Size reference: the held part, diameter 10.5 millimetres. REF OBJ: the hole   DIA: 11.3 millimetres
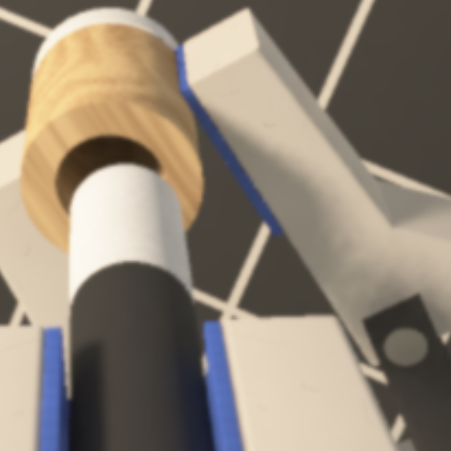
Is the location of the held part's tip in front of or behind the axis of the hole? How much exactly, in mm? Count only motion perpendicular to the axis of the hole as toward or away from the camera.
in front, 0.7 mm
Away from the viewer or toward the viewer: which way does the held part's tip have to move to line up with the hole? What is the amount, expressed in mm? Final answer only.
away, 0.7 mm
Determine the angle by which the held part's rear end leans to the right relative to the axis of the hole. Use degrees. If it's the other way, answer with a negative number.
1.2
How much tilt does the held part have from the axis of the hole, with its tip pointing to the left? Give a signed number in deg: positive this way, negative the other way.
1.2
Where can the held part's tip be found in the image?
(125,212)
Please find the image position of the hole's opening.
(110,184)
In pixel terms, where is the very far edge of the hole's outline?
(111,233)
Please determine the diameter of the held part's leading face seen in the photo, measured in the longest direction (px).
105 px
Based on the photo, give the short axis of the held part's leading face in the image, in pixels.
93 px
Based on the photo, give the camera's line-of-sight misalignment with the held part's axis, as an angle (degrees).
29.0°
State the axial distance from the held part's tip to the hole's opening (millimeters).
6.8 mm
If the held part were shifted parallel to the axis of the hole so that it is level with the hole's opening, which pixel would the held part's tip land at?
(124,178)
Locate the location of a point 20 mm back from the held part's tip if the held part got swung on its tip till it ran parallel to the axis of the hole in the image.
(128,334)
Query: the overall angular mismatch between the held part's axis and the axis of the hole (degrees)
1.3°
